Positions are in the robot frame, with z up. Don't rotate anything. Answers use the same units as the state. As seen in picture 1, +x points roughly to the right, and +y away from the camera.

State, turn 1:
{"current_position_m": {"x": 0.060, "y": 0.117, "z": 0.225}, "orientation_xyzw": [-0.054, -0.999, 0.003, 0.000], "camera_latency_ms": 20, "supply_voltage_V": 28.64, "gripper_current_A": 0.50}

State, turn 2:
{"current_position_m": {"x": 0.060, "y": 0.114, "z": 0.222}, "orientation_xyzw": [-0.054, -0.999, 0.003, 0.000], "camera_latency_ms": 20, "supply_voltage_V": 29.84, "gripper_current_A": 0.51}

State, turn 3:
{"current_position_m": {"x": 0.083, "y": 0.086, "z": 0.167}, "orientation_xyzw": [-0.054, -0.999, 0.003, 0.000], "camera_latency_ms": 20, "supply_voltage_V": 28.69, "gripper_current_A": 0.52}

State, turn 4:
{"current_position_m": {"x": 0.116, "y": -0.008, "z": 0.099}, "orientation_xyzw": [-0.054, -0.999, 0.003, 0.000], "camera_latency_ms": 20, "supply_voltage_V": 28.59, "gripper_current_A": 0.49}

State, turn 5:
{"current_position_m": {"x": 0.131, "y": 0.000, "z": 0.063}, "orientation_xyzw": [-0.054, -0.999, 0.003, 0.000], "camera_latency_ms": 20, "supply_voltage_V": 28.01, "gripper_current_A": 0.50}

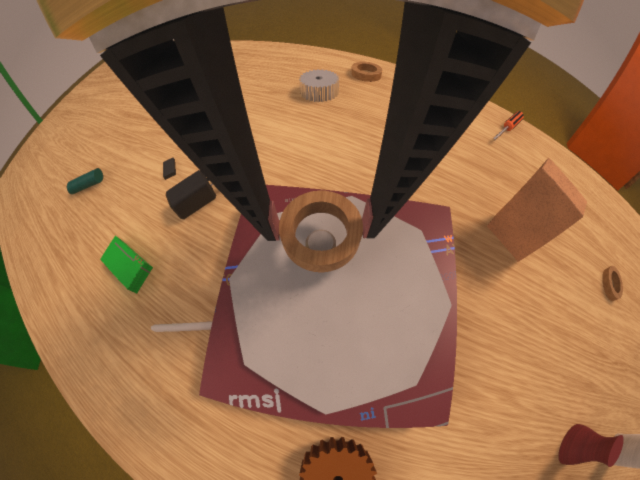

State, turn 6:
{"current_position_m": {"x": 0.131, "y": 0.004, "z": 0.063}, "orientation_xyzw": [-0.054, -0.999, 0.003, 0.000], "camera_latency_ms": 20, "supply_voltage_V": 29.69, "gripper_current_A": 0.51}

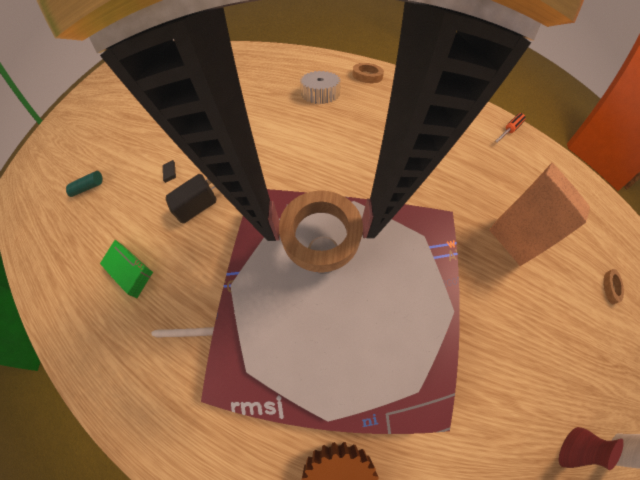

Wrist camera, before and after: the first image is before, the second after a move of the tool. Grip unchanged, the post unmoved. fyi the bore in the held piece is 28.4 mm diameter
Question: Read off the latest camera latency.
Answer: 20 ms

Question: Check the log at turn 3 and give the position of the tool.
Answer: {"x": 0.083, "y": 0.086, "z": 0.167}

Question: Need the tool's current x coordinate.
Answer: 0.131

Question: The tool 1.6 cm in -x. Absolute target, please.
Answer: {"x": 0.115, "y": 0.004, "z": 0.063}
